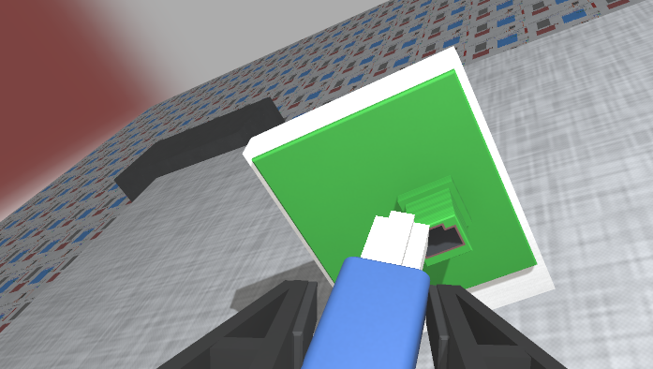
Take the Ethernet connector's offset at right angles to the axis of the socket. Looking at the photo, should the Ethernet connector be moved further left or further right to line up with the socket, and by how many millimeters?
Further right, 9.4 mm
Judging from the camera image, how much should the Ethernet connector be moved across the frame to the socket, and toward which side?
9.4 mm toward the right
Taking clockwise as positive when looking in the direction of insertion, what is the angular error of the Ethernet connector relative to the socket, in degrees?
27.2°
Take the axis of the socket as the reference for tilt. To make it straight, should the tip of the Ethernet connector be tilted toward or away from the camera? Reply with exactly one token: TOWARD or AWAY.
AWAY
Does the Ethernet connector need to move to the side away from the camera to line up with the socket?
Yes
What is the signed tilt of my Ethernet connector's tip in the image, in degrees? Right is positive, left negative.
14.2°
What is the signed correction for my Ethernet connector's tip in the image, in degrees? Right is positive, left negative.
-14.2°
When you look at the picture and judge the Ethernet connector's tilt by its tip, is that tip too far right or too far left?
The tip is too far right.
